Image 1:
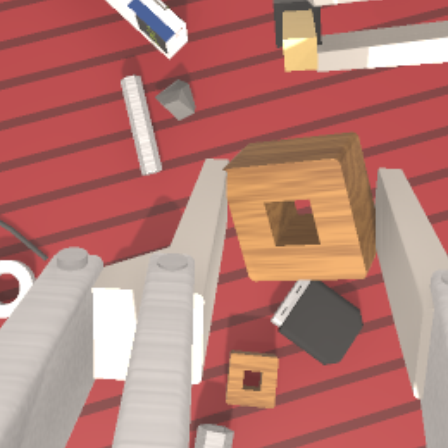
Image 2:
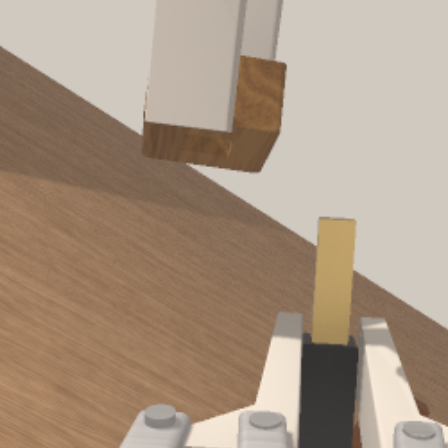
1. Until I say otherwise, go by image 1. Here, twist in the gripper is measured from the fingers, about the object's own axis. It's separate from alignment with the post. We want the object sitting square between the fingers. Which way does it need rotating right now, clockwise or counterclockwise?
It needs rotating clockwise, by 18°.
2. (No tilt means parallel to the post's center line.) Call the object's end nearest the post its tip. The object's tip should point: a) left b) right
a
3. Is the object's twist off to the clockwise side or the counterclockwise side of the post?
counterclockwise
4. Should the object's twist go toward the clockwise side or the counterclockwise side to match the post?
clockwise
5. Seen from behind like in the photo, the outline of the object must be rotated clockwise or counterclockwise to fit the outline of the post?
clockwise
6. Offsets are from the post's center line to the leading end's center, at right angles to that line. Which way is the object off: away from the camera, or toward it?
away
